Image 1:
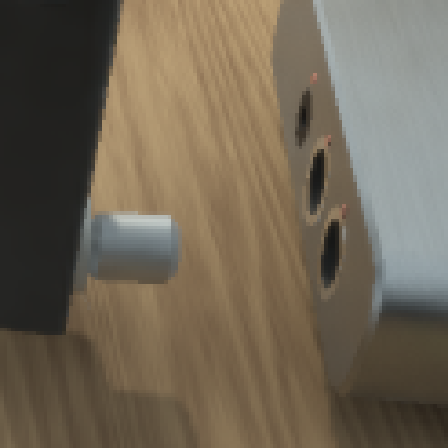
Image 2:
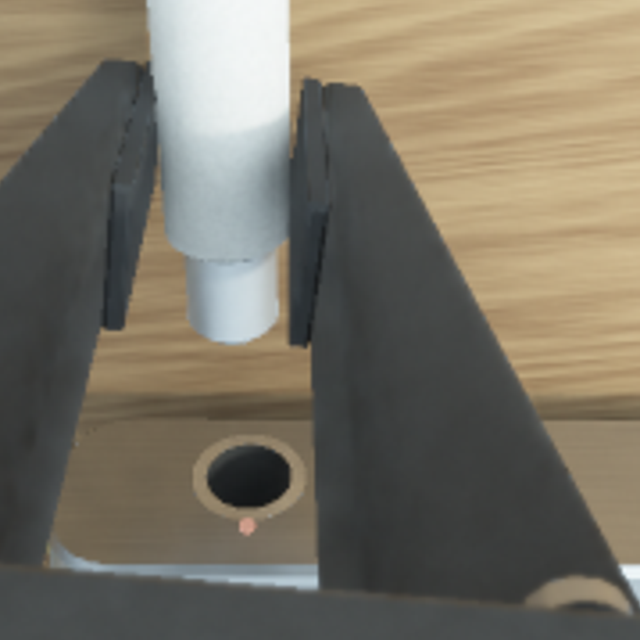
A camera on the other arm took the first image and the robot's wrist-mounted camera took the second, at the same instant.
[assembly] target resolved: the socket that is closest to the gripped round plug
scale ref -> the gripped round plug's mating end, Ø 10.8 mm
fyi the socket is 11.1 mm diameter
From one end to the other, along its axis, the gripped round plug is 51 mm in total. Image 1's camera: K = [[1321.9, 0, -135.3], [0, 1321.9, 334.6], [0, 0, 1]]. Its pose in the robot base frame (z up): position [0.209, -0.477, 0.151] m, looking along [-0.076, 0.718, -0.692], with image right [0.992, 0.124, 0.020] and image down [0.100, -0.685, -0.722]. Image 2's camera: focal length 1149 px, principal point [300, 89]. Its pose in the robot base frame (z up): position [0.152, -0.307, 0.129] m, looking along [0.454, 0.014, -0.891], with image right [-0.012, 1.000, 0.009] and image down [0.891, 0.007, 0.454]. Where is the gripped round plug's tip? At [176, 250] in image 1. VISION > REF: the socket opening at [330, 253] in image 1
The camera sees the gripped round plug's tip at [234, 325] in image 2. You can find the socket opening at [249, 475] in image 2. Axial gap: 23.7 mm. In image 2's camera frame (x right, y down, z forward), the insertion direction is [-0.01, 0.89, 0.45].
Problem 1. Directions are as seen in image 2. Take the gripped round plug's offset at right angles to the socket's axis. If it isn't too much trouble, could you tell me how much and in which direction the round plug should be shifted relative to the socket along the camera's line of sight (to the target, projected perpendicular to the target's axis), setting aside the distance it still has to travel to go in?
1.0 mm toward the camera
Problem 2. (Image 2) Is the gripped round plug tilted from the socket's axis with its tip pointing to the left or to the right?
Right
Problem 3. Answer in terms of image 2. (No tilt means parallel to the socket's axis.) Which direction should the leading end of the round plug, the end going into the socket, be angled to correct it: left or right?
left
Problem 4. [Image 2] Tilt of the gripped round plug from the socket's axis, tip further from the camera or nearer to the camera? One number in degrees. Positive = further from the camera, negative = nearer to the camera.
-2
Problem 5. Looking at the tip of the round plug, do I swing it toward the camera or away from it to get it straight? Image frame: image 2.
Away
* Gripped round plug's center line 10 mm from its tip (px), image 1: [112, 247]
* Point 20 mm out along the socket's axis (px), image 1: [201, 241]
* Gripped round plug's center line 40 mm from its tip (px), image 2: [218, 15]
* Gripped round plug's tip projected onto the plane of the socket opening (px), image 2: [236, 470]
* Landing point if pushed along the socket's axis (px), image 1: [330, 265]
